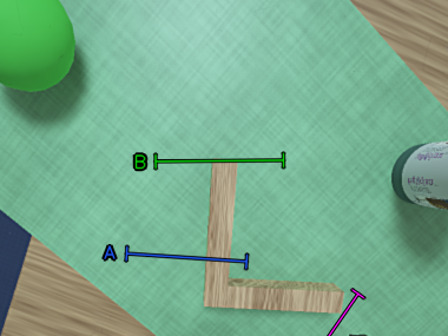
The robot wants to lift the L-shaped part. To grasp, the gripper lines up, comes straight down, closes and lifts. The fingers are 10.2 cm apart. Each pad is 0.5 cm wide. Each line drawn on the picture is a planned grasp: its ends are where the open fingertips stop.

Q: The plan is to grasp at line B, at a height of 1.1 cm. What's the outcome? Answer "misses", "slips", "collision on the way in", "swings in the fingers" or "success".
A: success
